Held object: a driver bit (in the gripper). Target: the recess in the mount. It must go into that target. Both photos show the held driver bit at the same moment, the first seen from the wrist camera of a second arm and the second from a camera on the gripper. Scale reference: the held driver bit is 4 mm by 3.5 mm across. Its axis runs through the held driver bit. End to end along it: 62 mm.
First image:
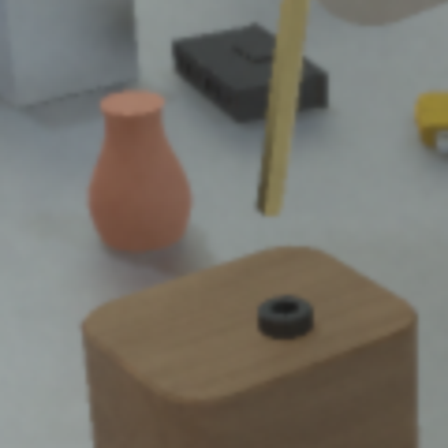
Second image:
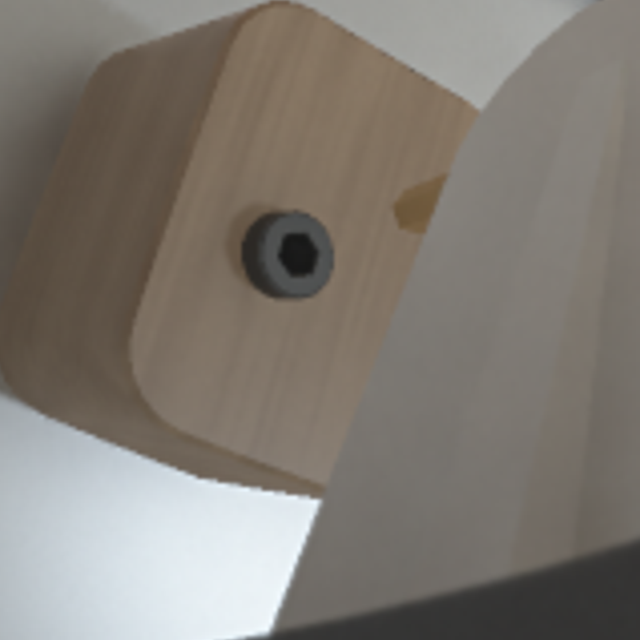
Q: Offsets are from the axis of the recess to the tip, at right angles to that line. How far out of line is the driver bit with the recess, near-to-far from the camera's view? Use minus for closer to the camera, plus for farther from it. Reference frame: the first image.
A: -2.2 mm
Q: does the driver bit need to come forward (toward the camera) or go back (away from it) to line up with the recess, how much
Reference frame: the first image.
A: back, 2.2 mm
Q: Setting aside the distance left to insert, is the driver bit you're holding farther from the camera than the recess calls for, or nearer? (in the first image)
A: Nearer
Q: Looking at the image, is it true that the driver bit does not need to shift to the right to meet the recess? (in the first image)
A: No
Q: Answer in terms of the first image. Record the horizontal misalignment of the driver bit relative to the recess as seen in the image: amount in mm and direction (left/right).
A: 1.7 mm left
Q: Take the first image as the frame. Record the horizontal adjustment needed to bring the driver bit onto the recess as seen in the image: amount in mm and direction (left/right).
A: 1.7 mm right
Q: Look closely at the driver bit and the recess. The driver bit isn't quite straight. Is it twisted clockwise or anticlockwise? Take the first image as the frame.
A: clockwise
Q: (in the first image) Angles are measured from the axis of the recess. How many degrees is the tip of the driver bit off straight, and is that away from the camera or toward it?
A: 10.4°, away from the camera
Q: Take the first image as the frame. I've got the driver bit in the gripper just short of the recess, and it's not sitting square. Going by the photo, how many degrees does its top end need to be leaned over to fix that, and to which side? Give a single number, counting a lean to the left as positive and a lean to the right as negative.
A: 8.1°
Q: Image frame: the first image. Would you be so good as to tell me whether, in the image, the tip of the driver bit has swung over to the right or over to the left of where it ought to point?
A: It has swung 8.1° over to the left.
